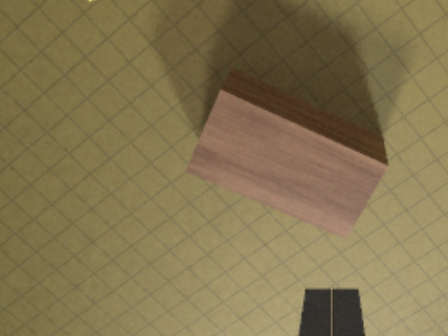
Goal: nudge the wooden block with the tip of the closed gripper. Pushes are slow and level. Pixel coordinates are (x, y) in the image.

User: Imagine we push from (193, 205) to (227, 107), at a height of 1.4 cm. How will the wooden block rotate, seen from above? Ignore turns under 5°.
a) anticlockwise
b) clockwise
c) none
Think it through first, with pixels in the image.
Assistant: In the image, it goes mostly up.
The center of mass is at (289, 153).
The push's line passes left of the center of mass.
Pushing up, left of the center of mass, turns it clockwise.
Answer: b
